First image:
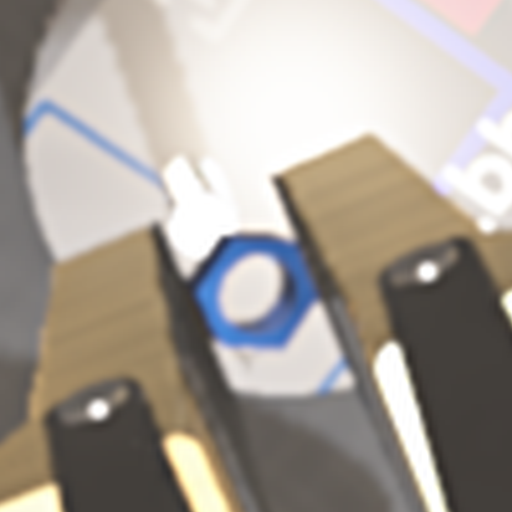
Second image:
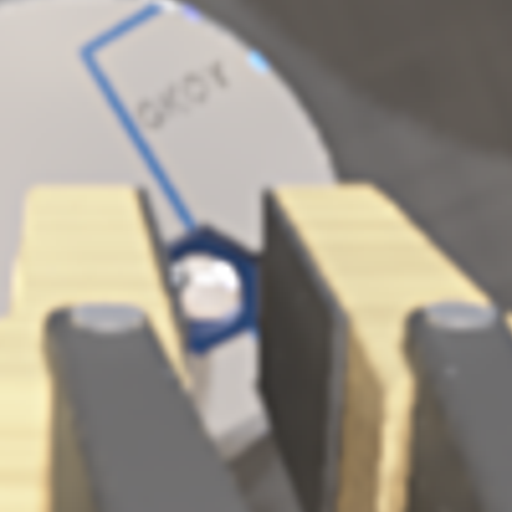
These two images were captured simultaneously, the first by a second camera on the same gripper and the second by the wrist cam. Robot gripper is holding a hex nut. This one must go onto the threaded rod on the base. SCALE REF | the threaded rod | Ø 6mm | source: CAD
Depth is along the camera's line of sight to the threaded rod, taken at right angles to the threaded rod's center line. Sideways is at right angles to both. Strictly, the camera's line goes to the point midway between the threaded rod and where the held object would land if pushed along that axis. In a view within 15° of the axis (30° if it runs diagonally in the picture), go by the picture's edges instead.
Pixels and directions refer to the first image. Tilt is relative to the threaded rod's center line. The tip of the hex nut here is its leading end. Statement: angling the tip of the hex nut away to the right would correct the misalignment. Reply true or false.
true
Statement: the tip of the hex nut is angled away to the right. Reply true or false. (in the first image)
false
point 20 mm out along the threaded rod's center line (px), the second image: (235, 375)
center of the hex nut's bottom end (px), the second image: (205, 281)
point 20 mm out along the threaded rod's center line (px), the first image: (223, 286)
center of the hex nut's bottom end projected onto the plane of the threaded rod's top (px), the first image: (235, 262)
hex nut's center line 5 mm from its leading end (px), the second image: (199, 296)
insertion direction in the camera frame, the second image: [0.00, -0.26, 0.96]
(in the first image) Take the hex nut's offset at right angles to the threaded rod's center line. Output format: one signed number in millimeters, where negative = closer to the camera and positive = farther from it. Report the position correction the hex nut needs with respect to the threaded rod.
-4.3
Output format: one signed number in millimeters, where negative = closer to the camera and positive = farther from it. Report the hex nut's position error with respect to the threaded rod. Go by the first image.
4.3
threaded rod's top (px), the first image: (204, 225)
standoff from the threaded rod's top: 0.69 cm
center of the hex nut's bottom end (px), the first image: (243, 283)
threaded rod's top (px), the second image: (210, 306)
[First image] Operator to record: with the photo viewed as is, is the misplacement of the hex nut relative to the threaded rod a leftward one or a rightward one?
Rightward
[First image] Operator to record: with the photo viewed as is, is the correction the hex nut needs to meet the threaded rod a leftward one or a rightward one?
Leftward
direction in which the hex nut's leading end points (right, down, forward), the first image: [-0.19, -0.19, 0.96]
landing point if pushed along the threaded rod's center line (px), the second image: (197, 260)
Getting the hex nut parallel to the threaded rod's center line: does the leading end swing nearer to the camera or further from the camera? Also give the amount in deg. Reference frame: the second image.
nearer, 5°
